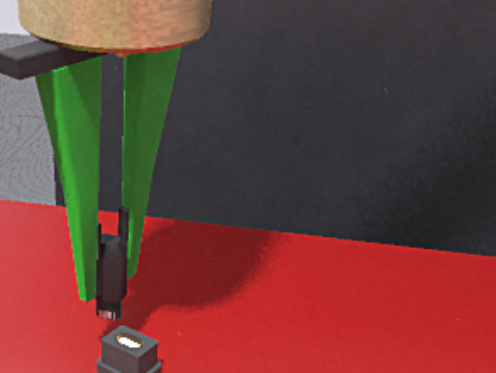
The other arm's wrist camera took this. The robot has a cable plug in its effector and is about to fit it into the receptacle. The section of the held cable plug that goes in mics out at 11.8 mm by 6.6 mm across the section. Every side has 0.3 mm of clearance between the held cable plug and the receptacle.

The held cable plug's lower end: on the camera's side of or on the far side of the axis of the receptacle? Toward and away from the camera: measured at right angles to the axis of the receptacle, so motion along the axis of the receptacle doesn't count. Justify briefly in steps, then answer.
Lower end at (108, 314), receptacle at (129, 340)
Gap along the axis ≈ 0.7 mm
Pushed straight in, it lands at (108, 315)
Its miss has a component of 24.2 px away from the camera
Scale that way ≈ 1.29 px/mm
Offset = 24.2 / 1.29 = 18.8 mm
=> Far side
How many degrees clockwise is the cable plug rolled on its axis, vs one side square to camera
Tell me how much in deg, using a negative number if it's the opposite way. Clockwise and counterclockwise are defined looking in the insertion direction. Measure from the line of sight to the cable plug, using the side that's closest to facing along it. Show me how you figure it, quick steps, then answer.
Across its lower end, its midline runs from (96, 312) to (121, 317)
Square to the camera, that would run from (95, 314) to (121, 314)
So it's rolled about 21° clockwise
=> 21
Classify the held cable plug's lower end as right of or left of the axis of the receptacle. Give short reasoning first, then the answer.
Lower end at (108, 314), receptacle at (129, 340)
Gap along the axis ≈ 0.7 mm
Pushed straight in, it lands at (108, 315)
Its miss has a component of 21.6 px left
Scale that way ≈ 2.3 px/mm
Offset = 21.6 / 2.3 = 9.4 mm
=> Left
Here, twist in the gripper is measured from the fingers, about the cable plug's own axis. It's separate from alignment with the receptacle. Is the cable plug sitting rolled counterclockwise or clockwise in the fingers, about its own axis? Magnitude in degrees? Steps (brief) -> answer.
Across its lower end, its midline runs from (96, 312) to (121, 317)
Square in the fingers, that would run from (99, 309) to (118, 319)
So it's rolled about 23° counterclockwise
=> Counterclockwise, 23°
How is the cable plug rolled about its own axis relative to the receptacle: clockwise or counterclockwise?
Counterclockwise
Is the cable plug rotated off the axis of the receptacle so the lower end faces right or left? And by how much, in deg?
Right, 1°
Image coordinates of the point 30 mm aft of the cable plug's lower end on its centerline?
(107, 254)
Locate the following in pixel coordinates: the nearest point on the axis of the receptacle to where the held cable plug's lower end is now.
(129, 339)
